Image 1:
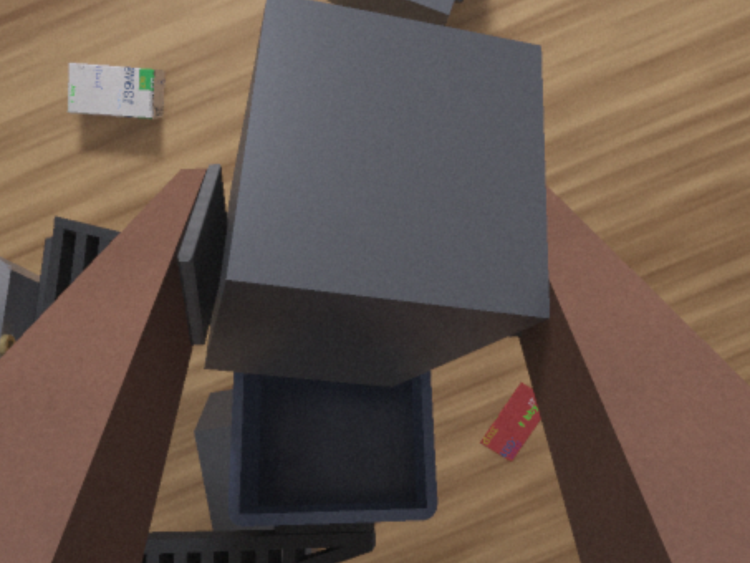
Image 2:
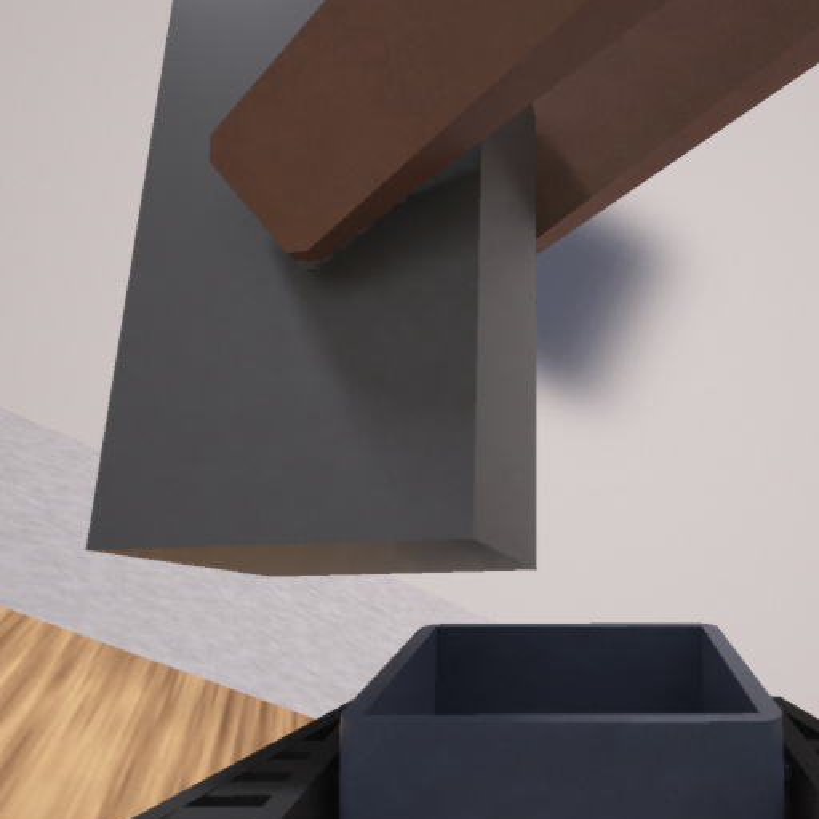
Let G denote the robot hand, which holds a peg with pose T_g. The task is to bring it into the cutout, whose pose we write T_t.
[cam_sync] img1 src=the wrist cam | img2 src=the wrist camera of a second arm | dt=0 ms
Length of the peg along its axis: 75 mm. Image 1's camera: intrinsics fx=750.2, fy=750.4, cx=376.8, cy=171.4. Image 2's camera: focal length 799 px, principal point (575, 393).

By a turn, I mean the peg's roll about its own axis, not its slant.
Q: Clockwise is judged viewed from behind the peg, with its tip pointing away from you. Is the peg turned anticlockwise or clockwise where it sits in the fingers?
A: clockwise

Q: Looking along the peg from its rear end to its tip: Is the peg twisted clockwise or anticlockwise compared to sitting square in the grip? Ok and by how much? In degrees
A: 5° clockwise

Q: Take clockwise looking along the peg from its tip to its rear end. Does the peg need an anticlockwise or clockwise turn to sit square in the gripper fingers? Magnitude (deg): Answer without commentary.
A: 5° clockwise

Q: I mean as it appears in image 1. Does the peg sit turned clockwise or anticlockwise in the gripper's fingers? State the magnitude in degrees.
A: 5° clockwise

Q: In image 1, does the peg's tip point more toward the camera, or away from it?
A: away
